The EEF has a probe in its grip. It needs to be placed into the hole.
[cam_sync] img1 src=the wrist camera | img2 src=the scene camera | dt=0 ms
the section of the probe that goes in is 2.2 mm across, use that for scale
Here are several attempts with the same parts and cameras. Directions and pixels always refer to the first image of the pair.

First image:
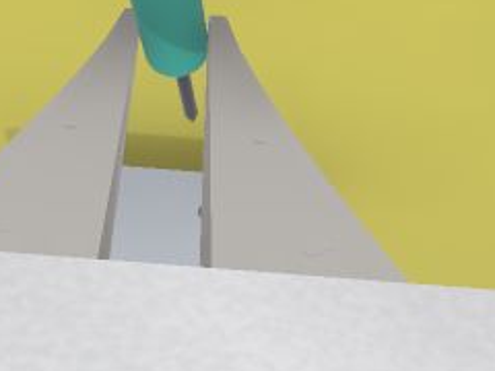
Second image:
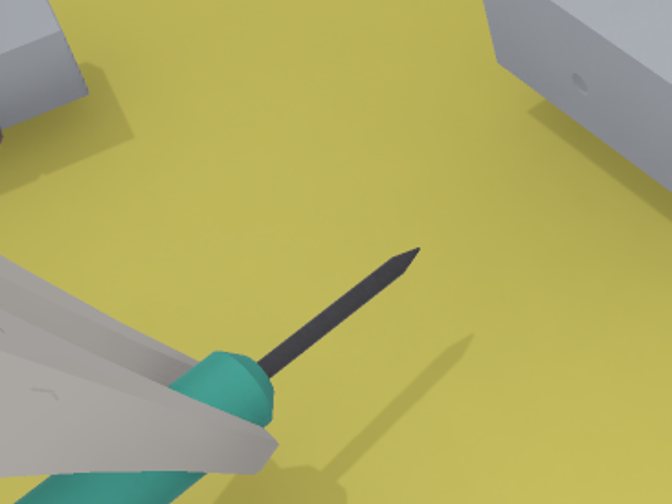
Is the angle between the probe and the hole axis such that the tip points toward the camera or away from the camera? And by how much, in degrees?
away, 5 degrees

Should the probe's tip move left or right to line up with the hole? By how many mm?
right, 4.3 mm

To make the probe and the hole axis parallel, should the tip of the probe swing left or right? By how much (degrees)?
left, 8 degrees
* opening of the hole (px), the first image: (205, 212)
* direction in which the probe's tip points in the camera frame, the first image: [0.08, 0.54, 0.84]

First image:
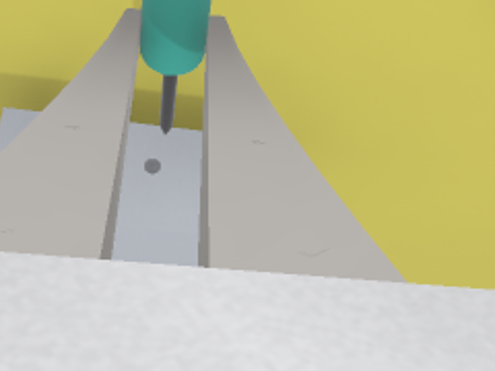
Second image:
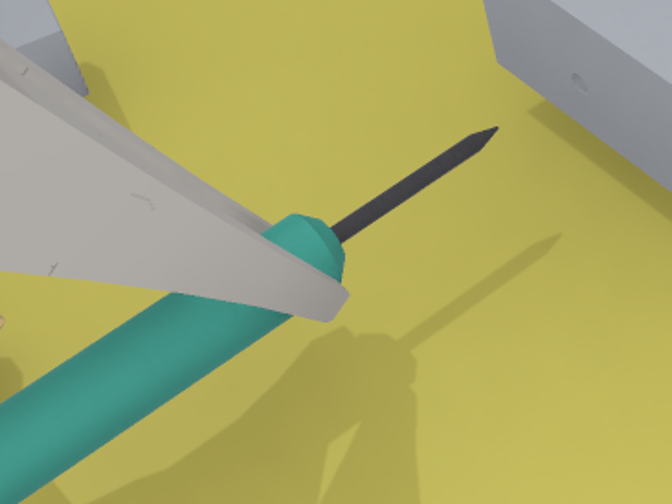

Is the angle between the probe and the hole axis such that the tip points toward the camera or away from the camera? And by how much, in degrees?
0 degrees

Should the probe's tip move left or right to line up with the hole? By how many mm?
left, 1.7 mm

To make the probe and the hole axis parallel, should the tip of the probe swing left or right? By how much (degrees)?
0 degrees
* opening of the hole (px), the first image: (152, 166)
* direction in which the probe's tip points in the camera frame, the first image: [-0.07, 0.61, 0.79]

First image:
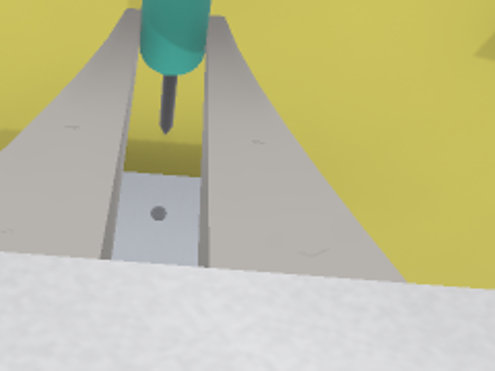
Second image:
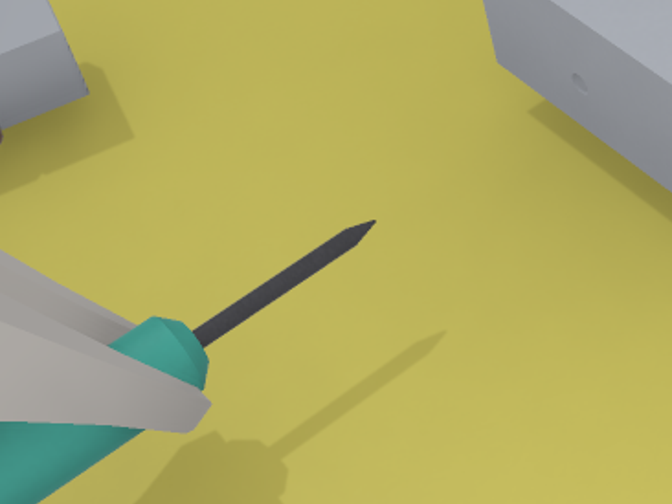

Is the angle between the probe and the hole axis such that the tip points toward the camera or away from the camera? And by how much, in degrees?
0 degrees

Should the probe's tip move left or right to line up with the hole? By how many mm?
0.0 mm

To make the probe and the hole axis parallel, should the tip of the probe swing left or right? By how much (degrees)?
0 degrees
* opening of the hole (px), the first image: (158, 213)
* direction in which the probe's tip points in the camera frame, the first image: [-0.07, 0.61, 0.79]

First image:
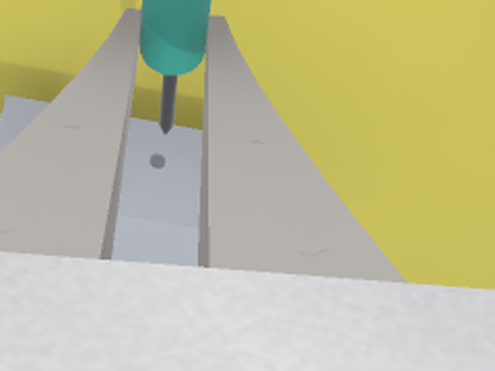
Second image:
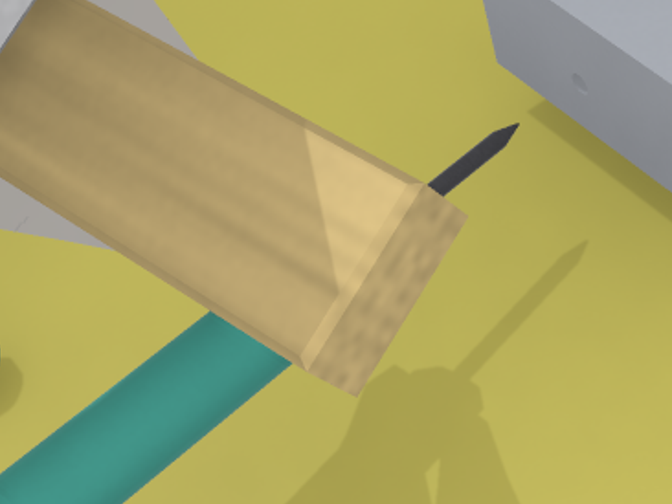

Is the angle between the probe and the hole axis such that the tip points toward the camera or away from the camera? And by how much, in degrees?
away, 8 degrees

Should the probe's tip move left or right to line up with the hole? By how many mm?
right, 0.5 mm

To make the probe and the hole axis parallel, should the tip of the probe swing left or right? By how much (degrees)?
left, 9 degrees
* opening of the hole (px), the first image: (157, 161)
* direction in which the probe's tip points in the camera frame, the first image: [-0.07, 0.61, 0.79]
